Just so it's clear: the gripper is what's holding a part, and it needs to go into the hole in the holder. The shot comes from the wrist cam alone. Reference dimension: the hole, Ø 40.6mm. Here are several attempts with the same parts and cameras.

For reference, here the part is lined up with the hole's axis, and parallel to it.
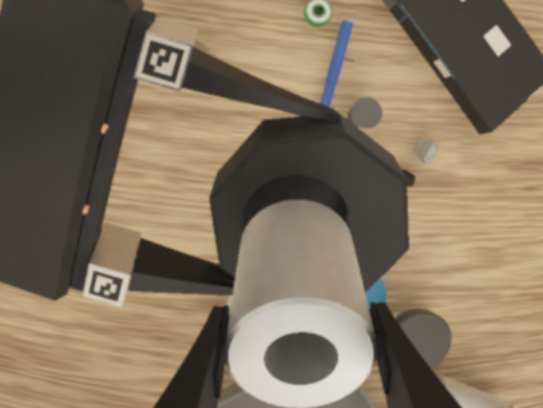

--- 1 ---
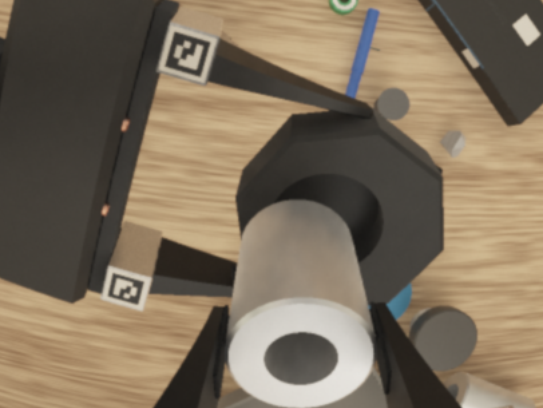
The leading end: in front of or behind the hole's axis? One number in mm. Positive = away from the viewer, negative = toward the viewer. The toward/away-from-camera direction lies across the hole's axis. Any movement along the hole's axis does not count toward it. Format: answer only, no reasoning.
3.9
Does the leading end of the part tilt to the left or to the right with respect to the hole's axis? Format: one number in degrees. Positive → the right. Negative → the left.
-1.7
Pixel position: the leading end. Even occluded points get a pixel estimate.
(296, 249)
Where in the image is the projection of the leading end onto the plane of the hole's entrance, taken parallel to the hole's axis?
(296, 235)

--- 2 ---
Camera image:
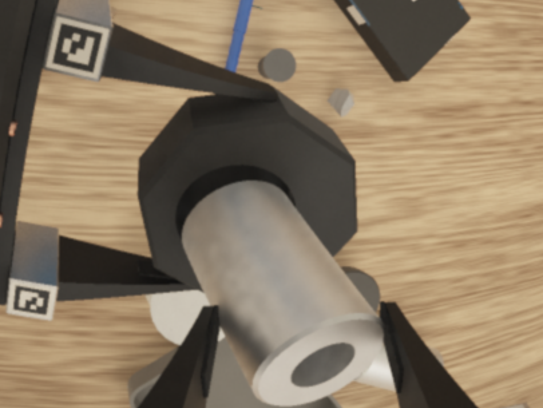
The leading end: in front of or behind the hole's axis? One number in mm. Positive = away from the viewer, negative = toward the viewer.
0.6
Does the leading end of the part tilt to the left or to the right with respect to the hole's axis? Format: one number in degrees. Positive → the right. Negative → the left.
-10.7
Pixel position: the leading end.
(238, 227)
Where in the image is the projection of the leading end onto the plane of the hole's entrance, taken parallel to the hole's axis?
(235, 219)

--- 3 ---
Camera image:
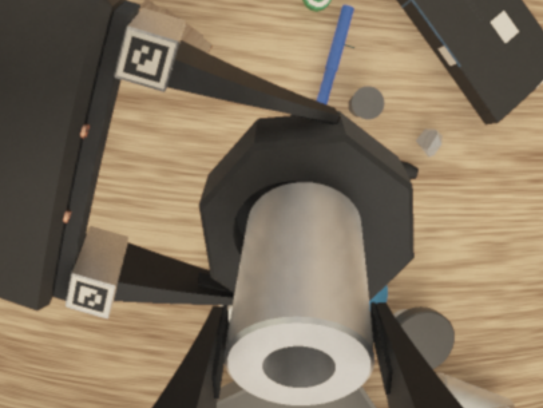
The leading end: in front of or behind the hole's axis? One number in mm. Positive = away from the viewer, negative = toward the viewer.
-4.2
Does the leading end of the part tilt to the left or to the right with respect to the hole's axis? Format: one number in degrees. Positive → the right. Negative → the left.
3.3
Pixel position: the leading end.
(304, 228)
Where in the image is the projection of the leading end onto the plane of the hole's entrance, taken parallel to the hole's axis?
(303, 222)

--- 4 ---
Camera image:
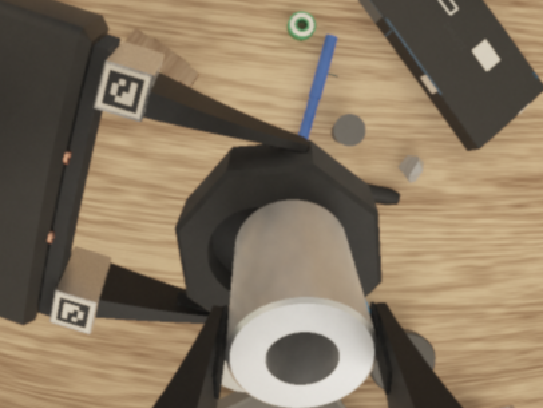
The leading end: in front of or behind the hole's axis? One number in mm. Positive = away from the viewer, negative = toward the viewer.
-8.7
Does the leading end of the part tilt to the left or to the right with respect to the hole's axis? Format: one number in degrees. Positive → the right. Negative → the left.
-2.0
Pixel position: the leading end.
(291, 249)
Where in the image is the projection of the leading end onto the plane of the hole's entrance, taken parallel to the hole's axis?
(291, 236)

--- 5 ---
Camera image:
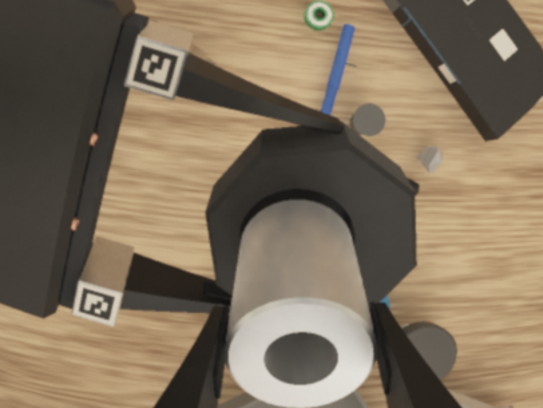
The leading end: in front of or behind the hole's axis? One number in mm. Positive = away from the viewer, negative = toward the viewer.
0.1
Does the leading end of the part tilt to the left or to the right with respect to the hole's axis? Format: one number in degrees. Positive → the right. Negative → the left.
0.1
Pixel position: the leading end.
(296, 249)
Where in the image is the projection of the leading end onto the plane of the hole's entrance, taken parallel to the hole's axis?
(296, 241)

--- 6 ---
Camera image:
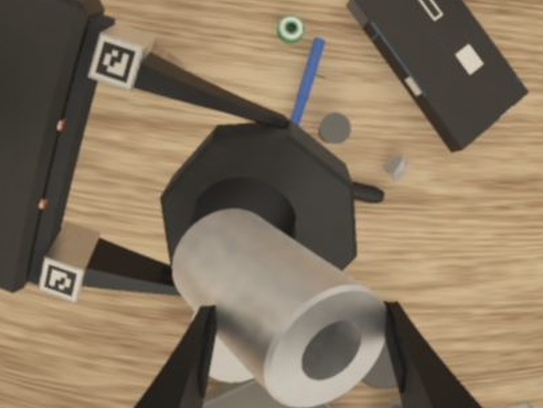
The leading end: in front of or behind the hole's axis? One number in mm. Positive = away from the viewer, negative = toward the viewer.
0.9
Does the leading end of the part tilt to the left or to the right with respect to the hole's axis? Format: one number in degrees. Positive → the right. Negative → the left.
-30.8
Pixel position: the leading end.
(225, 260)
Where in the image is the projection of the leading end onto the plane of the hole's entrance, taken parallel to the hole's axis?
(233, 226)

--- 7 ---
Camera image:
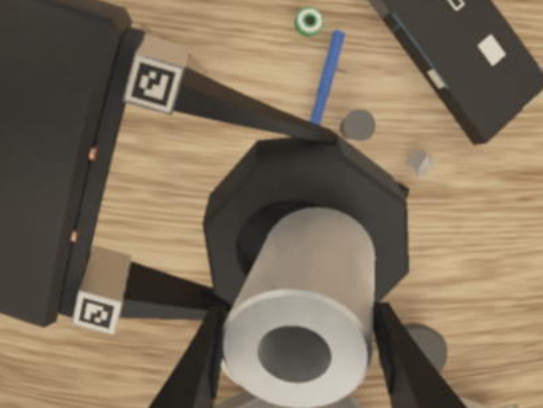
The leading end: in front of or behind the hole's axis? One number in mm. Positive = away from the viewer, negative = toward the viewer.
-1.2
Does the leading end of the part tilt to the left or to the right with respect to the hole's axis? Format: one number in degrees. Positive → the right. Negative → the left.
9.7
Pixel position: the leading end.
(318, 258)
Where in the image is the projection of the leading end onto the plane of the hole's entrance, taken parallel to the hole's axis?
(316, 244)
